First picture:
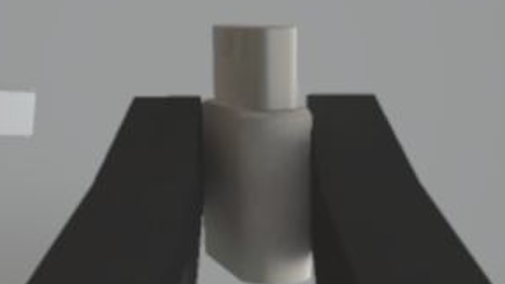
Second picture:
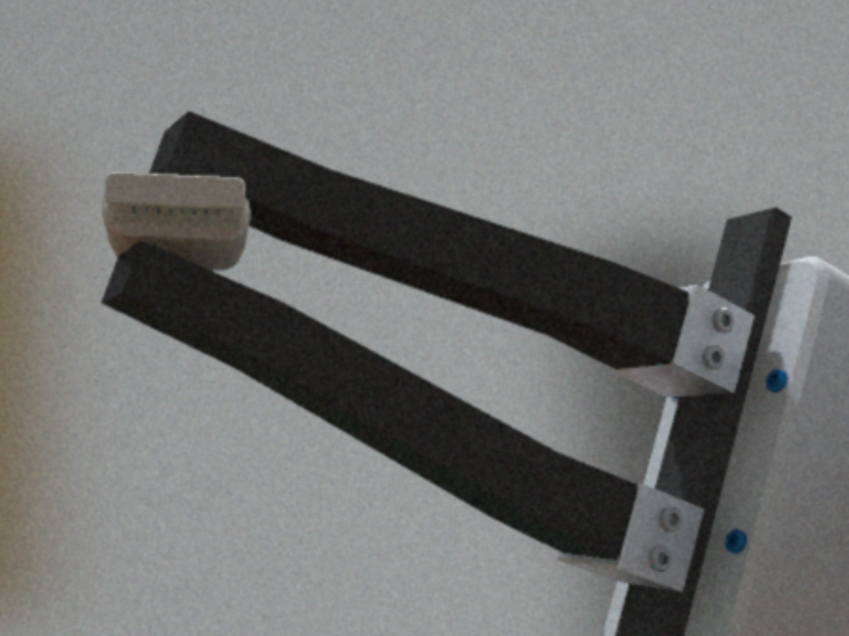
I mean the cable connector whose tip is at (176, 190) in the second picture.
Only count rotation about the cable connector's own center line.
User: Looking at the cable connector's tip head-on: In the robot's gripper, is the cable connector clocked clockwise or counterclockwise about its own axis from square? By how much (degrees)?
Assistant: Counterclockwise, 19°
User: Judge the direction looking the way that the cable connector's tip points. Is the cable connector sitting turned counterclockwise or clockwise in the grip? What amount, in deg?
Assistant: Clockwise, 19°
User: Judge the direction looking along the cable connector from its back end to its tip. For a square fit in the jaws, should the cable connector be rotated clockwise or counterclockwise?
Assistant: Counterclockwise
